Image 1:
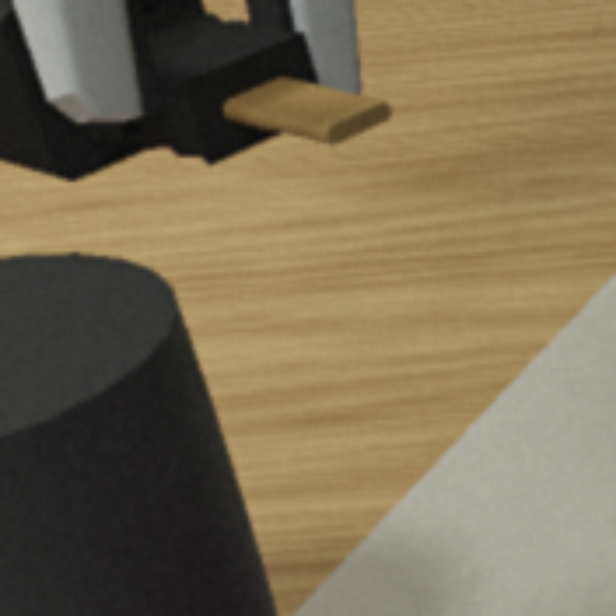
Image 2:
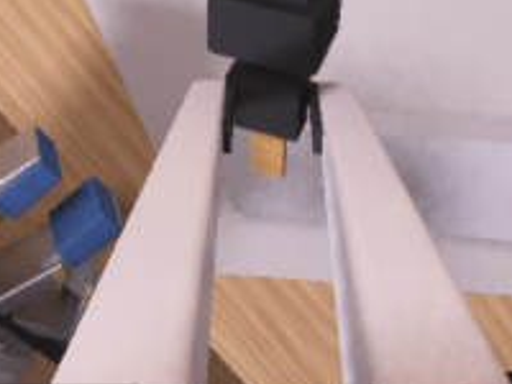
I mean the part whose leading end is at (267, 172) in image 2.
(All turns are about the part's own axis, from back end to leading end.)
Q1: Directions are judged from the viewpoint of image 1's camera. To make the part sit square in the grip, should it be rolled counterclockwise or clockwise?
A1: Clockwise
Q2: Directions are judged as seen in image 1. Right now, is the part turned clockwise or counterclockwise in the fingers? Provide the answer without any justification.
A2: Counterclockwise
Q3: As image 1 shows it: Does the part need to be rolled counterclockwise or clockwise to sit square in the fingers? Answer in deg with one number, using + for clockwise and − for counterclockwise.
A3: +19
